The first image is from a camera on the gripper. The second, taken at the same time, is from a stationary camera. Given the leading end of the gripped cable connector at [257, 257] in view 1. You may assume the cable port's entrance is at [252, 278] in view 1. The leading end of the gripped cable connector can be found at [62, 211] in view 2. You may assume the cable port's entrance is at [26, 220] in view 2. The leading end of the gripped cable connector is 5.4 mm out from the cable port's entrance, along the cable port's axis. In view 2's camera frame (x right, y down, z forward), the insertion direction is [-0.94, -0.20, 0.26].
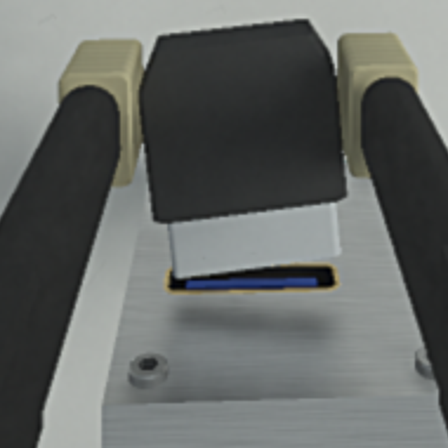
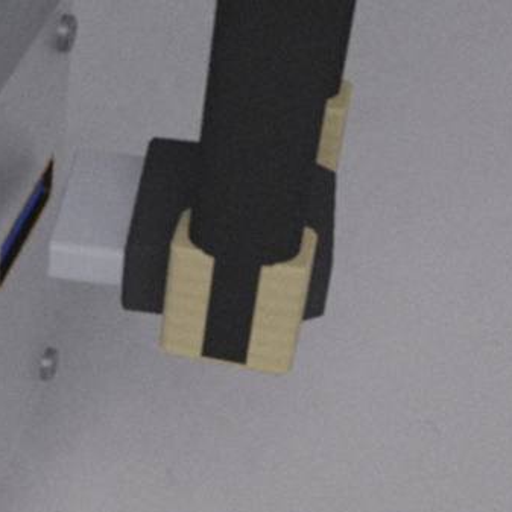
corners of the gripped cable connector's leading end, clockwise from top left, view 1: [175, 257], [337, 236], [341, 257], [172, 279]
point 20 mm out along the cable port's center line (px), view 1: [254, 161]
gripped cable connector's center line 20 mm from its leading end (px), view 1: [244, 139]
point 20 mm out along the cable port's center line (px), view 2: [163, 245]
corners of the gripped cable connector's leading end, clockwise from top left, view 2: [77, 145], [75, 181], [46, 281], [48, 244]
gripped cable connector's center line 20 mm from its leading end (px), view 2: [205, 227]
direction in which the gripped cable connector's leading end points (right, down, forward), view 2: [-0.98, -0.13, 0.17]
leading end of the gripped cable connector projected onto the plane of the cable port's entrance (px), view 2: [26, 204]
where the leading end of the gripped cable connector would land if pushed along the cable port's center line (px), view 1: [256, 289]

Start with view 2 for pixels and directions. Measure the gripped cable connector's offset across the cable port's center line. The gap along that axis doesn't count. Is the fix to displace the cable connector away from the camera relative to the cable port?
Yes

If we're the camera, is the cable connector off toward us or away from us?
toward us

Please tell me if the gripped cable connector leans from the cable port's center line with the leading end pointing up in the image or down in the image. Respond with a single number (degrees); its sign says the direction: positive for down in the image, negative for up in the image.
+4

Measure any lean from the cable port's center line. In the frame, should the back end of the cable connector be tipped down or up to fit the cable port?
down

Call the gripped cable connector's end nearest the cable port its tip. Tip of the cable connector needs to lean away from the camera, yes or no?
Yes
